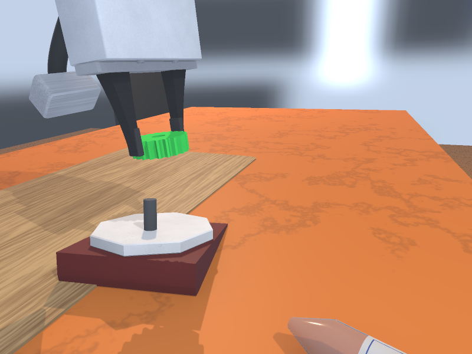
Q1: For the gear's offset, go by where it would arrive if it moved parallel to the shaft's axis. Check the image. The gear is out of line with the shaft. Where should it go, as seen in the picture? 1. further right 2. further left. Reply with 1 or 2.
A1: 2

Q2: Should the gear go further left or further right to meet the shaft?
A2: left

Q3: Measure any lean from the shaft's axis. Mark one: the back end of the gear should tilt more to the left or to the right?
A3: right

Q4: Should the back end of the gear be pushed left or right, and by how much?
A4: Right, 9°

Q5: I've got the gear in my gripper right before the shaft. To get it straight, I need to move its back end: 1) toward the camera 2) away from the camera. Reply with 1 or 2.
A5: 2

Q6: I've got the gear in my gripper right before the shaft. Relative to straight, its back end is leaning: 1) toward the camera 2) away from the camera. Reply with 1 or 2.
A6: 1

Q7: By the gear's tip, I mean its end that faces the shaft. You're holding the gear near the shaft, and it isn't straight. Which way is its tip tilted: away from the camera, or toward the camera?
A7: away
